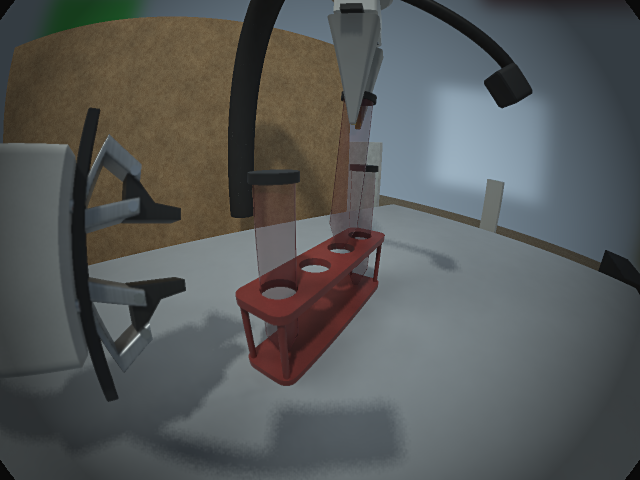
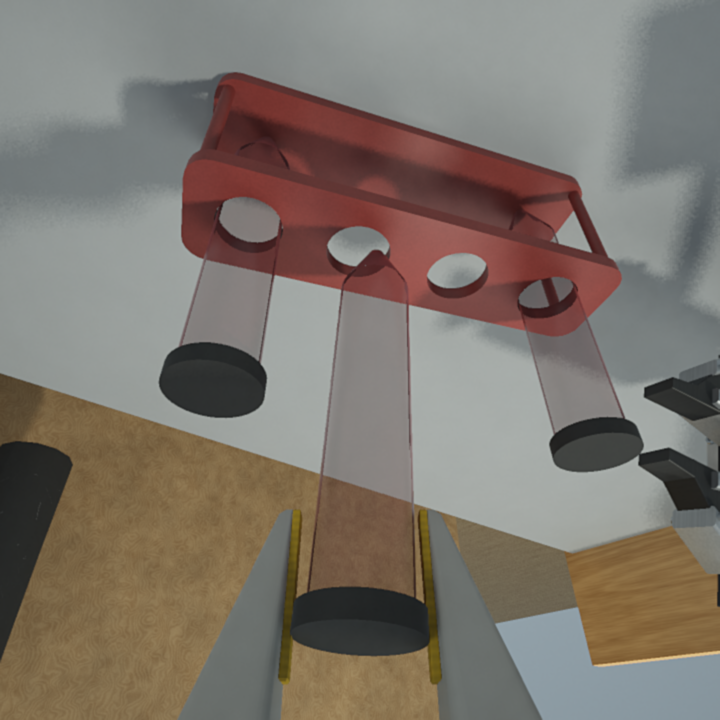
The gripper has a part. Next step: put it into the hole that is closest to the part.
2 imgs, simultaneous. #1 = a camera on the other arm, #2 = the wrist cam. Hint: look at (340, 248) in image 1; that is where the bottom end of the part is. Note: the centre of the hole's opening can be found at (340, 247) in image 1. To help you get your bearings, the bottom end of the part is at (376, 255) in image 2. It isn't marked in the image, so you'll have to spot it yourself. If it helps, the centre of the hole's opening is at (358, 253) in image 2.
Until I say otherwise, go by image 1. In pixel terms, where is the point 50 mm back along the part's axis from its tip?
(347, 190)

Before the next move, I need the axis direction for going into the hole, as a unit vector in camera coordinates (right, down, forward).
[-0.02, 0.94, 0.35]

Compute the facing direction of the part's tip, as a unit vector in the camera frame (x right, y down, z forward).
[-0.11, 0.94, 0.32]

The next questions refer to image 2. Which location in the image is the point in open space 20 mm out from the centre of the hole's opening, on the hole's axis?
(358, 290)

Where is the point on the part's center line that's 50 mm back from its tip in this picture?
(372, 352)

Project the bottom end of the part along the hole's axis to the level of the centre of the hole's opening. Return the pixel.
(376, 252)

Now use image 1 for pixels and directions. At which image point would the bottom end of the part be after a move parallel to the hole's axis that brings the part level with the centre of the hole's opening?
(339, 250)

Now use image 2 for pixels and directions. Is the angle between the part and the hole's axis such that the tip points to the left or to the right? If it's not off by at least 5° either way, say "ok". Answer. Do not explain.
ok

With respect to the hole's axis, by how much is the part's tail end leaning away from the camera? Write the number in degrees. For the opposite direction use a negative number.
-4.5

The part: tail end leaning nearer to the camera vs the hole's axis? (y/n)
yes

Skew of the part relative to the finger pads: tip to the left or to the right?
right

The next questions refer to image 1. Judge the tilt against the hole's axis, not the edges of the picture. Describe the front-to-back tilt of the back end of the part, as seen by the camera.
Leaning away from the camera
